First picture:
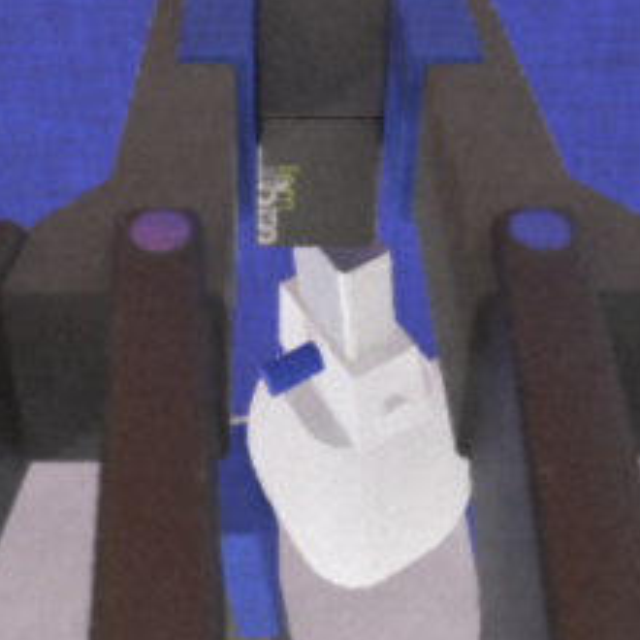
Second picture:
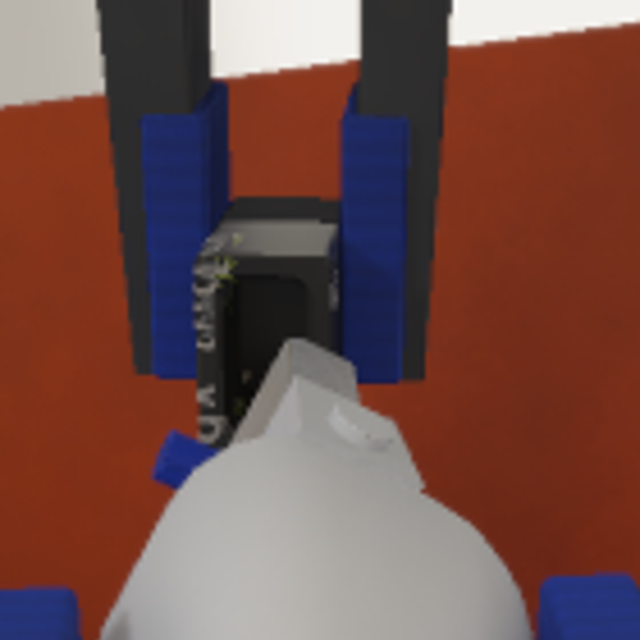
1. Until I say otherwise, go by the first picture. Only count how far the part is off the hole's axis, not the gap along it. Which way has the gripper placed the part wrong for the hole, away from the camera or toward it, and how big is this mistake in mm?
Away from the camera, 3 mm.
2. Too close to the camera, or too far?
Too far.
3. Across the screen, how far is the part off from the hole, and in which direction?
4 mm to the right
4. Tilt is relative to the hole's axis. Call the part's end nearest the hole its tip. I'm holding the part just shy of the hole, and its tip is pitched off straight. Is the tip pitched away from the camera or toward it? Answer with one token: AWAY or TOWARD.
TOWARD
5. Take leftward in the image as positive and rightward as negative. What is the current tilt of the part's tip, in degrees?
6°
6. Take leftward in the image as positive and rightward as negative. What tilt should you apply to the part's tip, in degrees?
-6°
